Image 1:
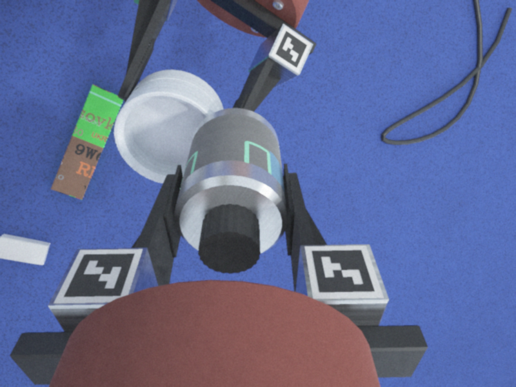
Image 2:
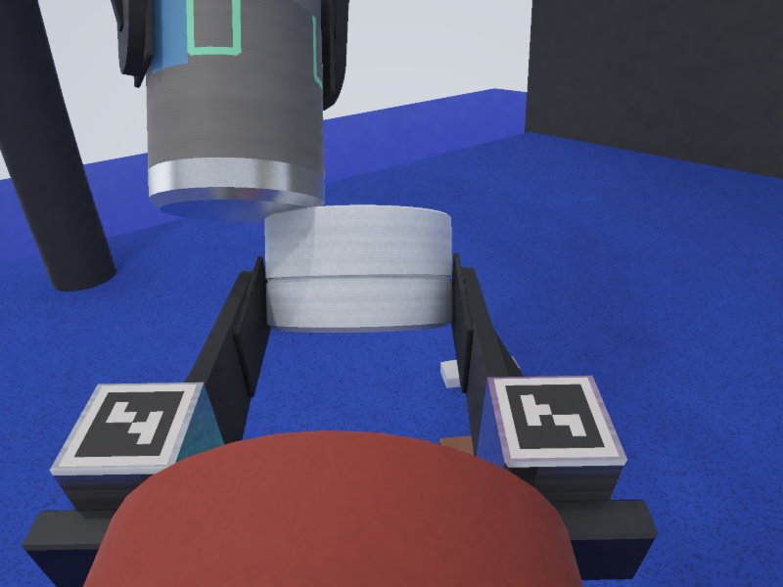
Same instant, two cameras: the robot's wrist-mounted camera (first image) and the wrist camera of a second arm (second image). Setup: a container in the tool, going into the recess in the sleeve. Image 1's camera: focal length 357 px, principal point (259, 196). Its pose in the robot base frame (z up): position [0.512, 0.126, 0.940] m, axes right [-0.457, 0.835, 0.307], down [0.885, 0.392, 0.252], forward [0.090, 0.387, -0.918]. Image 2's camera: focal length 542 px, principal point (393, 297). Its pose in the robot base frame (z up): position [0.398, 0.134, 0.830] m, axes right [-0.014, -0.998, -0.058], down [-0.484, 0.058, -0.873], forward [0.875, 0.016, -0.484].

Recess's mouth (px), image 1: (168, 143)
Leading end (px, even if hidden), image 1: (236, 145)
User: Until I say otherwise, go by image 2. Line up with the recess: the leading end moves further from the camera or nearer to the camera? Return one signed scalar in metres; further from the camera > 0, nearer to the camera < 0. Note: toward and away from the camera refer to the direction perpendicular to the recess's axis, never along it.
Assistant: 0.010
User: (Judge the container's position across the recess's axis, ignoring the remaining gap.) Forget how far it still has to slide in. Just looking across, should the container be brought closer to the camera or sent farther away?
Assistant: farther away
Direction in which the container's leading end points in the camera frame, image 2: [0.02, 1.00, 0.01]
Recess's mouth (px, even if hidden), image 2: (359, 219)
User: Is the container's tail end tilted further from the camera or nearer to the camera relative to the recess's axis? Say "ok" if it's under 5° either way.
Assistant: ok
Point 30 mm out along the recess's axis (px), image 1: (153, 185)
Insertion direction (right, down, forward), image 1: [-0.02, -0.62, 0.78]
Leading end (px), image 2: (240, 212)
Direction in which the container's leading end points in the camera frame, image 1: [-0.02, -0.62, 0.78]
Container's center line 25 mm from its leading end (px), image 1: (233, 180)
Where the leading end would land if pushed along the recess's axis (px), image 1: (236, 145)
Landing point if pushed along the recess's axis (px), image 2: (240, 212)
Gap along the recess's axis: 0.000 m
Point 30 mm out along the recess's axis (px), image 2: (356, 96)
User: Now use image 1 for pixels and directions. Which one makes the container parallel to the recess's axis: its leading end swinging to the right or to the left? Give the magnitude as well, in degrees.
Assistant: 0°
